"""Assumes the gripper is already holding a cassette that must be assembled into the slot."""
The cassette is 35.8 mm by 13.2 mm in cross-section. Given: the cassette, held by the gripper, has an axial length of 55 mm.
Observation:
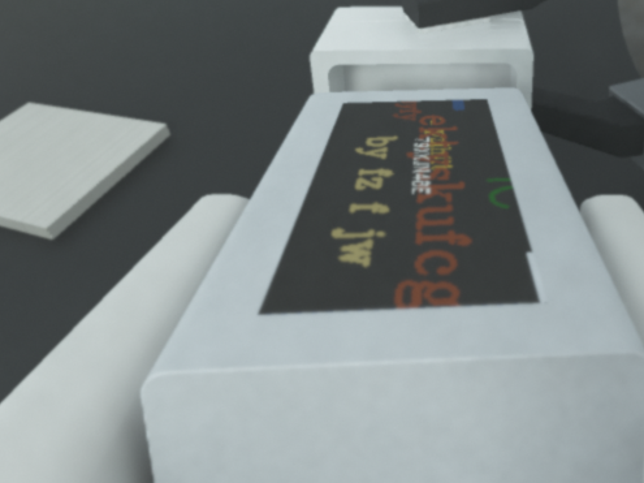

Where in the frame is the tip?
[417, 127]
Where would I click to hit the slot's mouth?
[422, 96]
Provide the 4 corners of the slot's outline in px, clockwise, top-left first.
[326, 64], [517, 62], [515, 127], [333, 128]
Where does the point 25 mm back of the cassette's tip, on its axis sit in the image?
[413, 209]
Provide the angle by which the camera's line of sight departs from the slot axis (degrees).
30
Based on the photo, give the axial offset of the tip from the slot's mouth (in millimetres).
17
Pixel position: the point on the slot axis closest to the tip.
[416, 147]
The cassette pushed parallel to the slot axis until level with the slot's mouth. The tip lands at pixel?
[423, 78]
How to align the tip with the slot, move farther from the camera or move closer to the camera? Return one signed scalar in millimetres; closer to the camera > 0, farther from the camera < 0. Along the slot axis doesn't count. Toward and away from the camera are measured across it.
-4
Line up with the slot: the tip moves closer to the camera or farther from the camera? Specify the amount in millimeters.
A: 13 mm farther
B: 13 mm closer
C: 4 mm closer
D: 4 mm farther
D
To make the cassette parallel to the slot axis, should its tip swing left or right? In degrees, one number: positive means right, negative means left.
2
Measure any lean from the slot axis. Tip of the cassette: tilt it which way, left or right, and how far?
2° to the right
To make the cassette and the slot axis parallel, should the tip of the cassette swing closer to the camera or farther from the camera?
Closer
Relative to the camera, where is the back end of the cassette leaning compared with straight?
Toward the camera
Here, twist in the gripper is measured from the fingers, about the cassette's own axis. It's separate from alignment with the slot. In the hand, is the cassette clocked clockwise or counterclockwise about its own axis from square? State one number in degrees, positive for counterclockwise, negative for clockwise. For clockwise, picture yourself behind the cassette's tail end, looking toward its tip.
0
